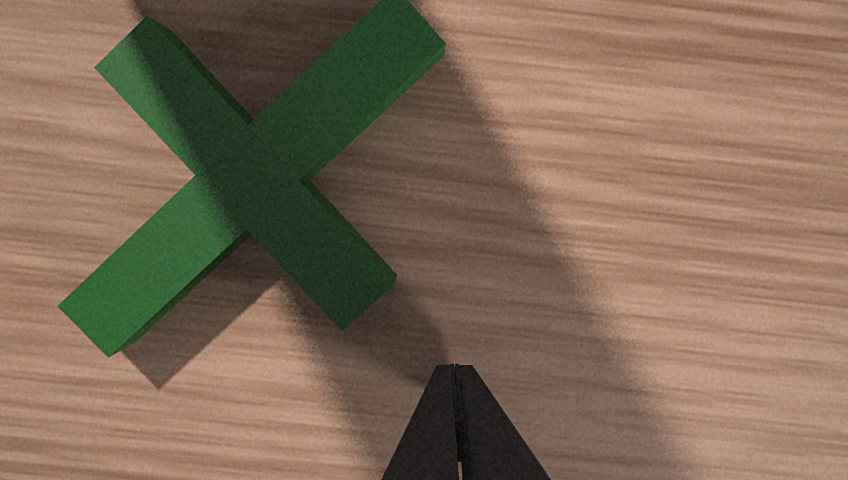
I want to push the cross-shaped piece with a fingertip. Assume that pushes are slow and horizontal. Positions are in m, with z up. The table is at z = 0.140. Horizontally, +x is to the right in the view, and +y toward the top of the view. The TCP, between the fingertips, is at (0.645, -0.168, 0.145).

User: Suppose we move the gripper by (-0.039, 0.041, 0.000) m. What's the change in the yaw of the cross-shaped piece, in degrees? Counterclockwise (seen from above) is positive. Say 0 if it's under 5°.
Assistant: 0
